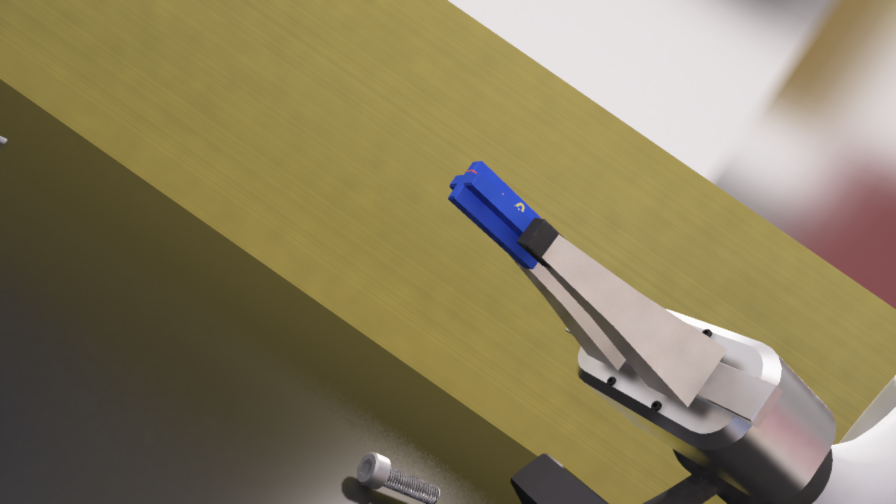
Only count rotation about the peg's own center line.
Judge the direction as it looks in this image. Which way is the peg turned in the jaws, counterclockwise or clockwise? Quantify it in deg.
counterclockwise, 8 deg
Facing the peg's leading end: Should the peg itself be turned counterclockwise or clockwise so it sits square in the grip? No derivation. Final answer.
clockwise
